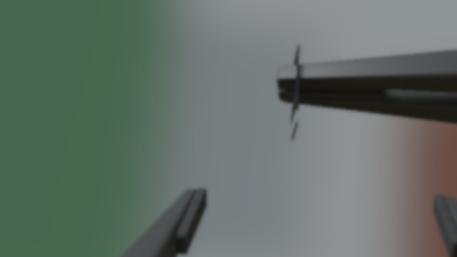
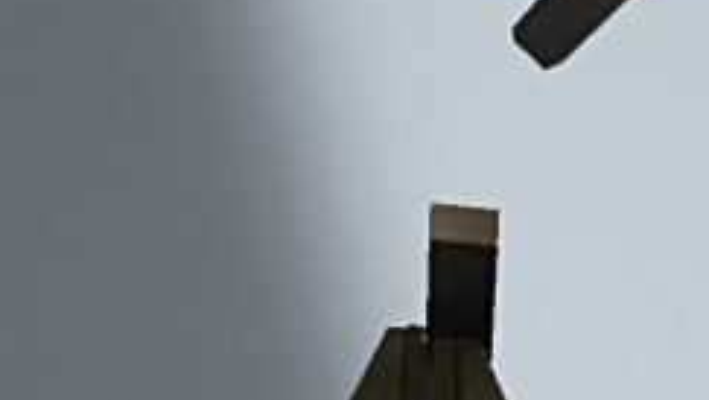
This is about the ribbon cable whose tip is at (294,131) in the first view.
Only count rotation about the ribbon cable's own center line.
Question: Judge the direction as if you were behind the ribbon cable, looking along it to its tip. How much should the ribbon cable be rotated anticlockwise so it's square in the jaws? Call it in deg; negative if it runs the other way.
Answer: -12
